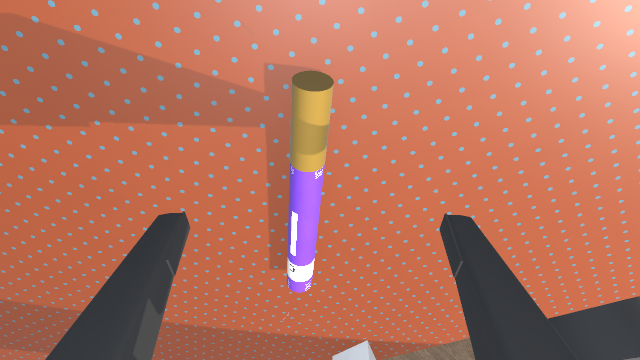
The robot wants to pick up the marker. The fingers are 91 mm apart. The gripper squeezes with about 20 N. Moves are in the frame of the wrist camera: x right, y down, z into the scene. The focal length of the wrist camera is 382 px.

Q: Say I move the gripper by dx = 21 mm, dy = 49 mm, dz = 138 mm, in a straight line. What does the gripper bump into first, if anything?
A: The table

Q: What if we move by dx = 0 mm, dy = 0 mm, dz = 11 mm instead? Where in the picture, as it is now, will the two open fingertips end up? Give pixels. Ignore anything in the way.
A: [197, 215] and [432, 217]

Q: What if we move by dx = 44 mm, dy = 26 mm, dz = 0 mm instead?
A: [311, 293] and [564, 294]
